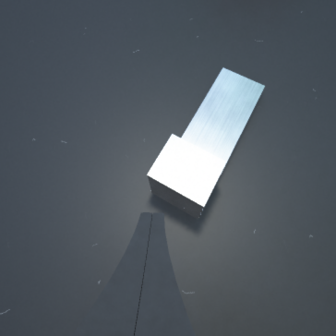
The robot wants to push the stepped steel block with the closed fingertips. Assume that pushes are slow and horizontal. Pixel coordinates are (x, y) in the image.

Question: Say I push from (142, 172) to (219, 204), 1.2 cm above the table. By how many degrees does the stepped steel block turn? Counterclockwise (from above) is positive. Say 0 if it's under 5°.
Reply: 46
